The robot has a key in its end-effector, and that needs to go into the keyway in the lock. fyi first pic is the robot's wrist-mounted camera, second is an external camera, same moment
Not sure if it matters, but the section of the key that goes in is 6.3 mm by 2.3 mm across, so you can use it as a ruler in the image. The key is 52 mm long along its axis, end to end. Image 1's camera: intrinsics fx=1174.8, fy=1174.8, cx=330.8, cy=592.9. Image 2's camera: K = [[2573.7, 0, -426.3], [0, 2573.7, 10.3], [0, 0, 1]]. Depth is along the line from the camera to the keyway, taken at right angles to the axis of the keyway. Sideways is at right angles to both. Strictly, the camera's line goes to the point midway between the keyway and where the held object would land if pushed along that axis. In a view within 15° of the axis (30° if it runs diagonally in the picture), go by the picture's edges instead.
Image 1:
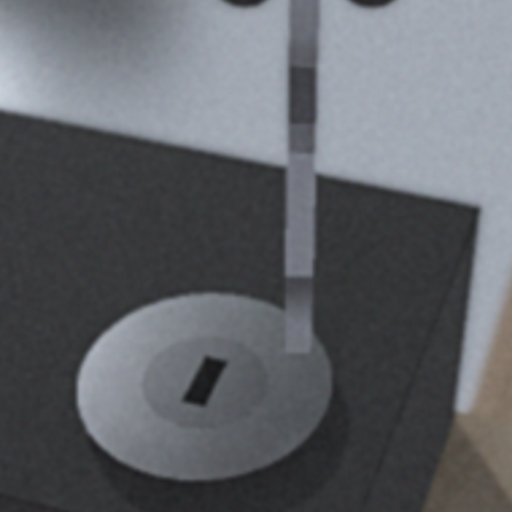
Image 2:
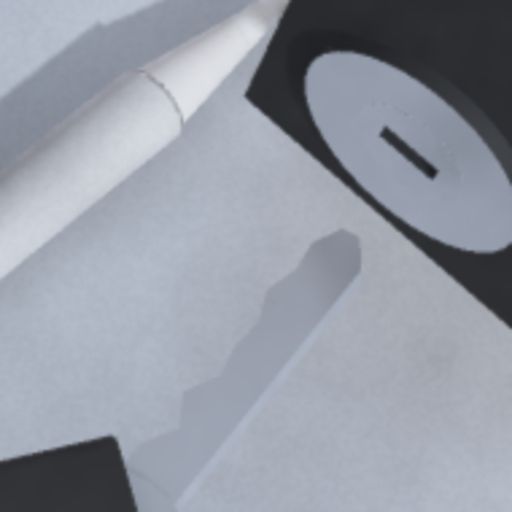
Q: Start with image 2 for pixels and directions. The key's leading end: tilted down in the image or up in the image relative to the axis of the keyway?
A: Up
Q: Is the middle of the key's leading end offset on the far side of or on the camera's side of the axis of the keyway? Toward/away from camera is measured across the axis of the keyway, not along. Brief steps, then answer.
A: Image 2: leading end at [351, 238], keyway at [409, 152]
Image 1: leading end at [297, 346], keyway at [205, 381]
Let g be the gap along the axis, d the offset away from image 2's camera, and s the offset downward in image 2
s ≈ 2.0 mm
In image 2 it looks 9.9 mm out along the axis: 0.89 g + 0.45 d = 9.9
In image 1 it looks 8.9 mm across the axis (right is positive): 0.85 d + 0.53 s = 8.9
Solving: g = 6.5 mm, d = 9.2 mm
Final answer: Far side
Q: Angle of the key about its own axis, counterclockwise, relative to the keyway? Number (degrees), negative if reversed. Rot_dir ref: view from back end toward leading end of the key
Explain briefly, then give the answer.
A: Across its leading end, its midline runs from [343, 234] to [360, 243]
Matched to the keyway, that would run from [343, 232] to [359, 244]
So it's rolled about 19° counterclockwise
Final answer: +19
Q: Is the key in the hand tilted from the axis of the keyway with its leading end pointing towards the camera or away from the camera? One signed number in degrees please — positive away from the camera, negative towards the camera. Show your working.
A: If it were straight, the key would be seen about 65° from end-on
It's seen about 65° from end-on
Its back end leans 65 - 65 = 0°
Final answer: 0
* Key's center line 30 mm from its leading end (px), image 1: [303, 18]
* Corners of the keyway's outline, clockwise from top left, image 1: [205, 355], [228, 361], [204, 408], [180, 402]
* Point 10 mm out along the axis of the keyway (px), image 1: [195, 303]
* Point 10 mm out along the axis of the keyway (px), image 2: [341, 219]
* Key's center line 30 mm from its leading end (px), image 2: [171, 462]
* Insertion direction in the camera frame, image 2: [0.74, -0.62, 0.27]
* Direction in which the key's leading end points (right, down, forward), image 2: [0.66, -0.69, 0.30]
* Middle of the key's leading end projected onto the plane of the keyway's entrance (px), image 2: [394, 197]
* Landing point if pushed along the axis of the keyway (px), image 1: [299, 394]
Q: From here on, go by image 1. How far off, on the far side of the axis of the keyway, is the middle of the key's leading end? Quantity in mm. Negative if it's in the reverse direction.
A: -2.7
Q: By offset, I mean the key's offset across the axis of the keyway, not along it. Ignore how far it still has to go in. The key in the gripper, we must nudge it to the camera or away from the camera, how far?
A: Away from the camera, 2.7 mm.
